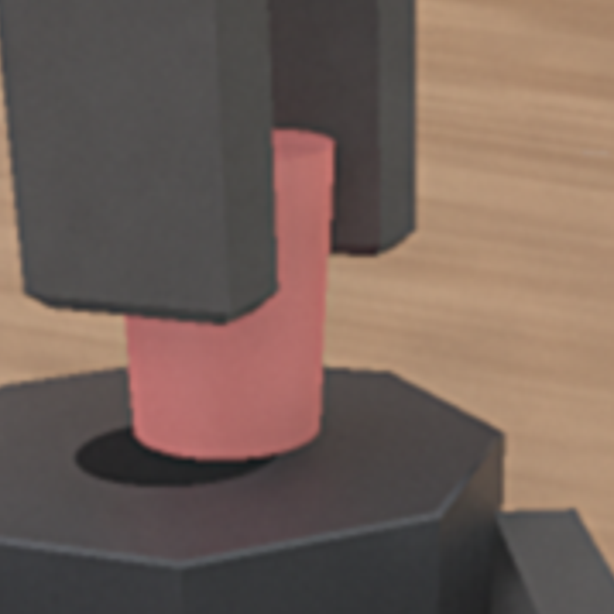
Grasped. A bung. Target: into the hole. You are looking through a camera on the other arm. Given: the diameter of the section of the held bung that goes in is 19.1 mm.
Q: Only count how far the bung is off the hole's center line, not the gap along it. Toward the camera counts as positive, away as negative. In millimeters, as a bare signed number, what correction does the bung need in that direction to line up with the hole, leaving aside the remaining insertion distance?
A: 1.7
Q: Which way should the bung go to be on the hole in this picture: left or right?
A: left
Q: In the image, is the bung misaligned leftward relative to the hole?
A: No
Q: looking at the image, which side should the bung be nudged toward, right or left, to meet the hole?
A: left
